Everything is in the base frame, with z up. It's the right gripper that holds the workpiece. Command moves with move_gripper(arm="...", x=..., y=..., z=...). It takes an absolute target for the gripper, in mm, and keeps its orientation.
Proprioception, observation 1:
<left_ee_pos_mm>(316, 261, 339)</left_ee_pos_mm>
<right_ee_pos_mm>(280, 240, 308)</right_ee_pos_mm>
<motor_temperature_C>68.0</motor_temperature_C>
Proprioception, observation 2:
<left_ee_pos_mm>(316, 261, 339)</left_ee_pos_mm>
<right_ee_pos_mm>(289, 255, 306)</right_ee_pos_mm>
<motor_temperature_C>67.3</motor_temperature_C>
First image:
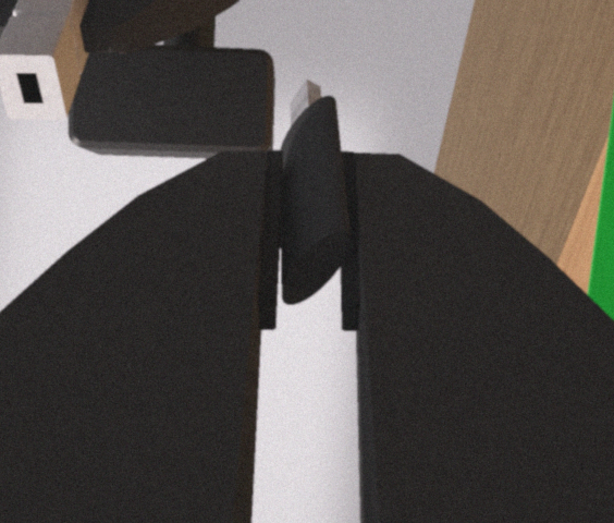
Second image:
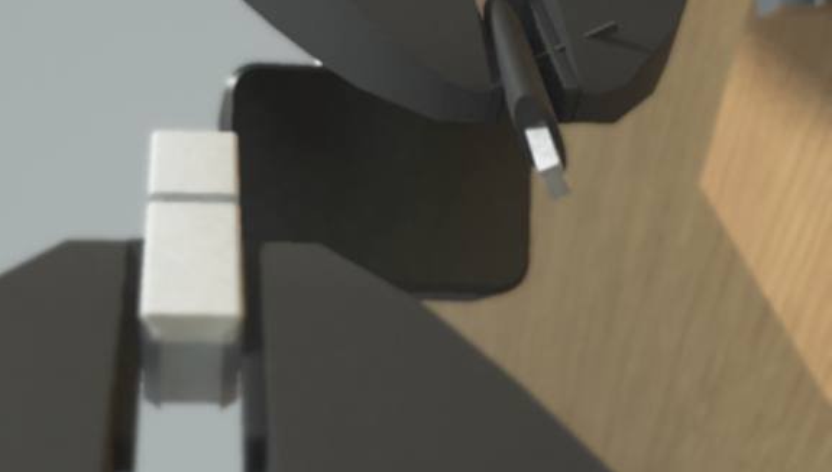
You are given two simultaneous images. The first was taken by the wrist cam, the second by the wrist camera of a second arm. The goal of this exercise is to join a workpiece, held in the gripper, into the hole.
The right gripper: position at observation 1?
(280, 240, 308)

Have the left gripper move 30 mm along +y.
move_gripper(arm="left", x=316, y=291, z=339)
